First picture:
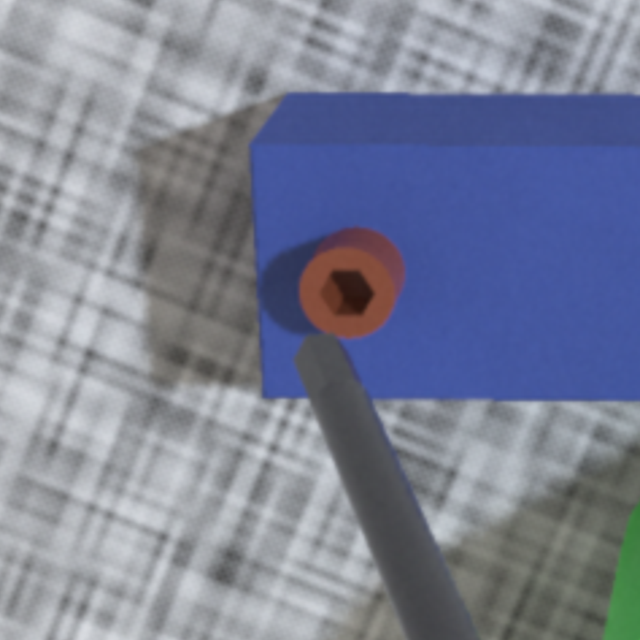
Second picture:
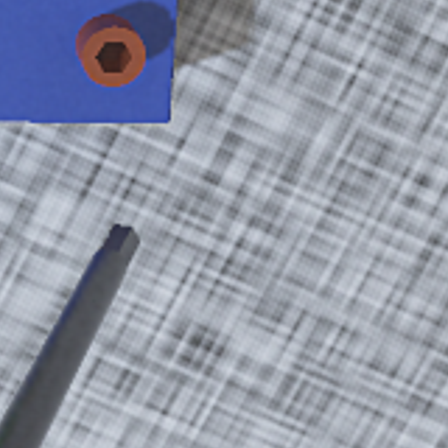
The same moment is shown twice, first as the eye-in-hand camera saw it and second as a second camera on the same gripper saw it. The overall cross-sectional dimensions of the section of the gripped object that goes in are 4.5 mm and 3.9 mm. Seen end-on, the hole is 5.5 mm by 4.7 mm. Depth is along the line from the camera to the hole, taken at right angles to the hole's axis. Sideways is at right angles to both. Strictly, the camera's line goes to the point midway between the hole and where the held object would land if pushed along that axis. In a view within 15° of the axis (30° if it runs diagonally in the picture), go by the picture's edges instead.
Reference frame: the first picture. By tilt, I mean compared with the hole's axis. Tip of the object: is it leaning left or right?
Left.
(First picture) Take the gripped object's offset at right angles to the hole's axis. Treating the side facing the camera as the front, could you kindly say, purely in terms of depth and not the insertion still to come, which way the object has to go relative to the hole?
Toward the back
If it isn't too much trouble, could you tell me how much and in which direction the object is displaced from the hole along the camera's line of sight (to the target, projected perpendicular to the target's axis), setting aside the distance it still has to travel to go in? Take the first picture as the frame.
11 mm toward the camera
